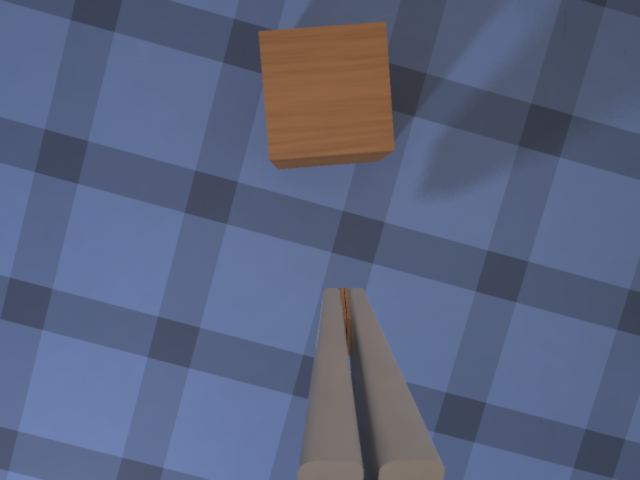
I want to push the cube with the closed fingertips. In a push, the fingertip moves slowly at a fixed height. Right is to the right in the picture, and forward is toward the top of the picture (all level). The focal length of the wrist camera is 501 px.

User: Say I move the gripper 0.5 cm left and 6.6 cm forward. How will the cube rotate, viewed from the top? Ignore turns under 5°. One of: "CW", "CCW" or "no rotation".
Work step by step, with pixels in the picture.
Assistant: The push goes from (343, 305) to (326, 99).
In the picture, it goes mostly up.
The center of mass is at (325, 104). Projected to the push's height, it's at (326, 94).
The push's line passes through the center of mass.
Pushing up, through the center of mass, slides it with almost no turn.
Answer: no rotation
